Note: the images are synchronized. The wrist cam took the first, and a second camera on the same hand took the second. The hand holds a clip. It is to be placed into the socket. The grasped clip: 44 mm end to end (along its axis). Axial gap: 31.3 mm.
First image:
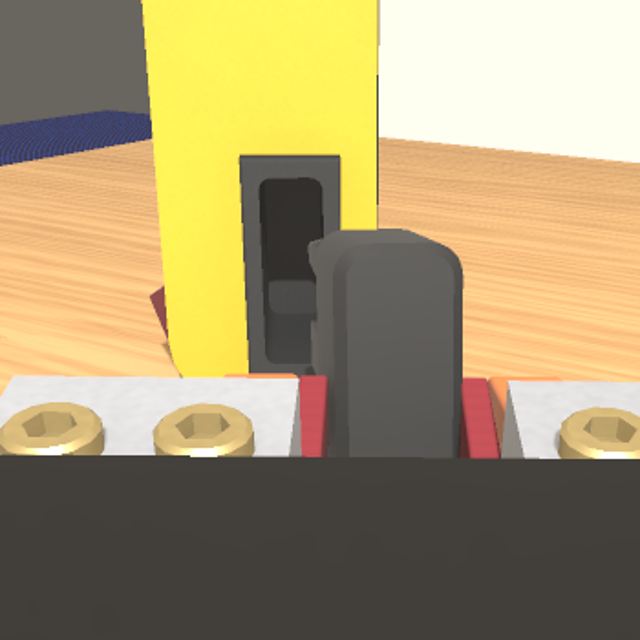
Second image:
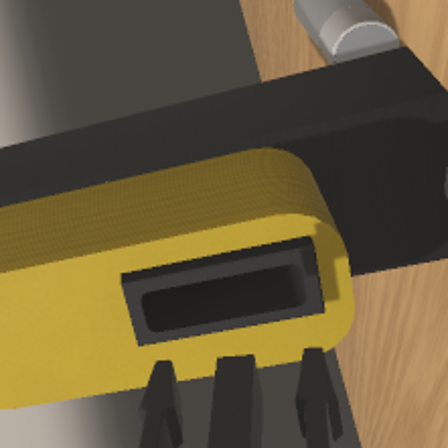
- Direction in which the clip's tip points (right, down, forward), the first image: [-0.17, -0.25, 0.95]
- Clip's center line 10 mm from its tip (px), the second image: (237, 414)
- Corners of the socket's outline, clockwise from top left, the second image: (138, 293), (301, 261), (308, 304), (149, 334)

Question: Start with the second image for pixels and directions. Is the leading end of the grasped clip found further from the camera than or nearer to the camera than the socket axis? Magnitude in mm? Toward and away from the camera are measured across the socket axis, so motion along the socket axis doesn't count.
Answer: 6.3 mm nearer

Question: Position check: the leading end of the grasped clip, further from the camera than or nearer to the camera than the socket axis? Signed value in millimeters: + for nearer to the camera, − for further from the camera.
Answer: 6.3
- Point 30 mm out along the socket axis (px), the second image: (245, 401)
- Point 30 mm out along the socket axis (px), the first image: (292, 338)
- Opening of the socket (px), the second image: (222, 299)

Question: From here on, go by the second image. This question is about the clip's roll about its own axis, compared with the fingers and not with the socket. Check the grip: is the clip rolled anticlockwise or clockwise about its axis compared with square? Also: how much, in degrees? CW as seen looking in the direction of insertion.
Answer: 1° anticlockwise
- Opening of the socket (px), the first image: (293, 274)
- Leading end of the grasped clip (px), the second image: (240, 375)
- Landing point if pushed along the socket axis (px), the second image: (216, 271)
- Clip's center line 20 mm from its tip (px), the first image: (364, 374)
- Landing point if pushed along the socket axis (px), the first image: (334, 273)

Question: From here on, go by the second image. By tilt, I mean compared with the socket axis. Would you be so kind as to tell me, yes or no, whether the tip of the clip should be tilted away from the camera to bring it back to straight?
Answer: No

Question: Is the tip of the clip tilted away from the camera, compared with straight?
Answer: Yes
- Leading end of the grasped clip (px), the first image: (342, 341)

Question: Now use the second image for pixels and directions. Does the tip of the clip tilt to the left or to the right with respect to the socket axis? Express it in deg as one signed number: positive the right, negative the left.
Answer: 9
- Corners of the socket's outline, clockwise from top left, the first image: (258, 177), (322, 177), (325, 363), (265, 364)

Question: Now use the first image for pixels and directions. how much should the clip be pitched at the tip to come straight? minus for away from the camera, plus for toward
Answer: +9°

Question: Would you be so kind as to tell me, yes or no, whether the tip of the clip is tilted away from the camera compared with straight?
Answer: Yes

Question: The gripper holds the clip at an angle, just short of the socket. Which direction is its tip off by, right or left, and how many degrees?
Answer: Left, 5 degrees

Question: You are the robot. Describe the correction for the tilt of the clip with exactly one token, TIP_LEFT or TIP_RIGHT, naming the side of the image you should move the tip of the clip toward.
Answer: TIP_RIGHT
